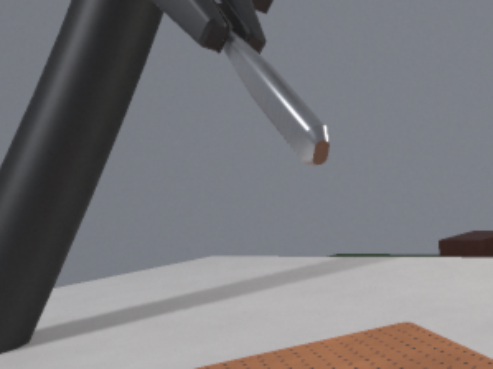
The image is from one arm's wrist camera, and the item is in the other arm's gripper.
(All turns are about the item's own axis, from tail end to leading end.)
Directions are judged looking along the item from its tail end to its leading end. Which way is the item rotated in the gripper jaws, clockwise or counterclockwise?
clockwise
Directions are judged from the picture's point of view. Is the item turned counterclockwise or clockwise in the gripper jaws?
counterclockwise
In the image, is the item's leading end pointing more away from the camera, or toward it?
toward
